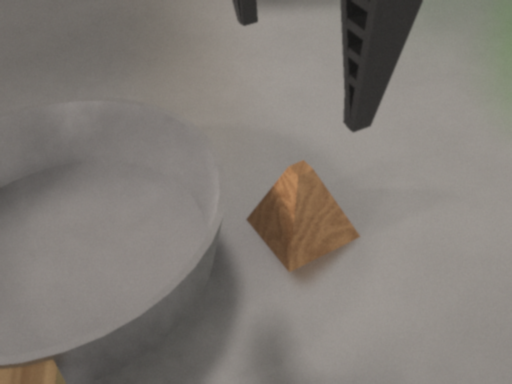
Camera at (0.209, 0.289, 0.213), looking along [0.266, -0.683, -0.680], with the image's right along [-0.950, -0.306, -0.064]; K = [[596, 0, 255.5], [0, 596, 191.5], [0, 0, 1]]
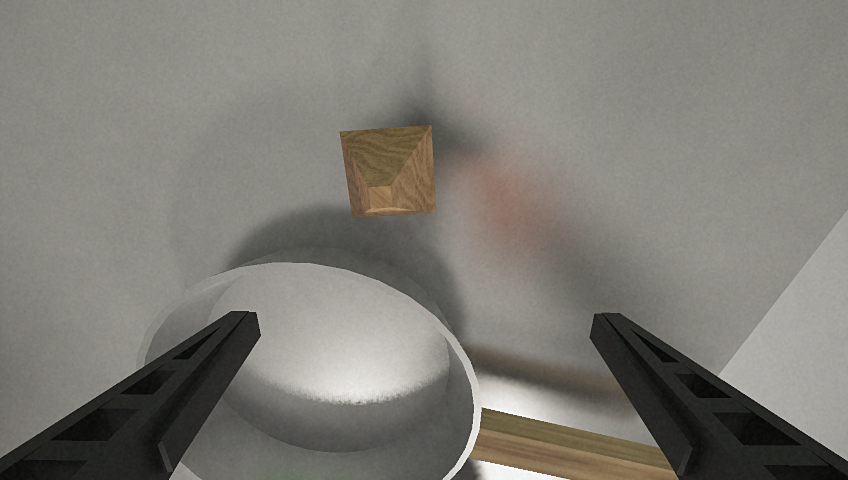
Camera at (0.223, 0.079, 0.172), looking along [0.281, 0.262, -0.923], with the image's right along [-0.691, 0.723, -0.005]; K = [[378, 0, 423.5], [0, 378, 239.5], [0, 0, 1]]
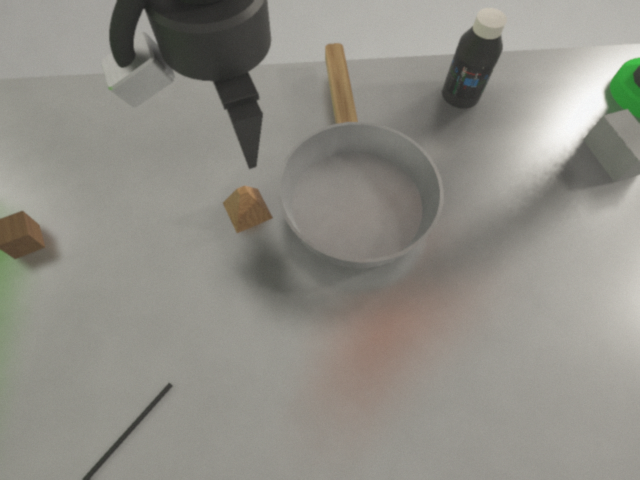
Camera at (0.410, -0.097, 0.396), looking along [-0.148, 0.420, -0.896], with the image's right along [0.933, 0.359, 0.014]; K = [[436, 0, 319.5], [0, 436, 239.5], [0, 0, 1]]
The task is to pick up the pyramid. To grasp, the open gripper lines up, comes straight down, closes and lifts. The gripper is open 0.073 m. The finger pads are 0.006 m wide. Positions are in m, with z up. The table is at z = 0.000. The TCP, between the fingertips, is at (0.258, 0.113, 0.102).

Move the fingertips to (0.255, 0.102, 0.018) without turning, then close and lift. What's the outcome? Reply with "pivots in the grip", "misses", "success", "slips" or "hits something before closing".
success

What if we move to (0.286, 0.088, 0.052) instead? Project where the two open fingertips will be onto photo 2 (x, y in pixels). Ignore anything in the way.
(216, 245) and (426, 246)

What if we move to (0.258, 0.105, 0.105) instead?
(225, 311) and (575, 313)

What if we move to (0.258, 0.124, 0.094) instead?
(312, 330) and (605, 331)

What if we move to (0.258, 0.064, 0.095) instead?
(76, 163) and (431, 165)

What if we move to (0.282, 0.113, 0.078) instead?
(250, 324) and (495, 326)

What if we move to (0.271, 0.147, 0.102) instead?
(343, 433) and (631, 435)

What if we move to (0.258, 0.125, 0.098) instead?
(311, 343) and (615, 345)
